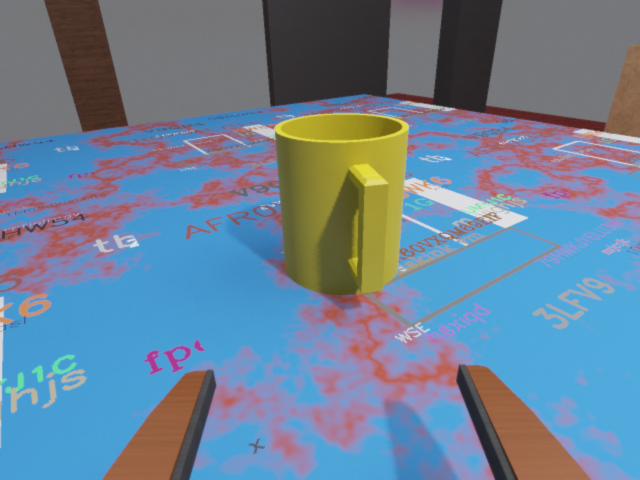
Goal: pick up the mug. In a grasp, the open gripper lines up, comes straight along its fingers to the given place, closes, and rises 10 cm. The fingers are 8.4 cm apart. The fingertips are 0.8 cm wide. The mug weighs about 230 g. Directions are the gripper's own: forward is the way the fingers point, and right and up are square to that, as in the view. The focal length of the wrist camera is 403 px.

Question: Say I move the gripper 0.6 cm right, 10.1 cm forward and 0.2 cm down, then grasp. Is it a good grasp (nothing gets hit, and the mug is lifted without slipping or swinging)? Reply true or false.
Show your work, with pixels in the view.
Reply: Open fingertips: (265, 243) and (412, 240)
Their height above the table: 3.9 cm
Way in: clear.
The fingers overlap it by 2.4 cm from their tips.
Width at the pads: 1.2 cm
Once gripped, the pads press on it head-on.
Weight: about 230 g
Center of mass: (343, 212)
The pads can hold that.
Answer: true
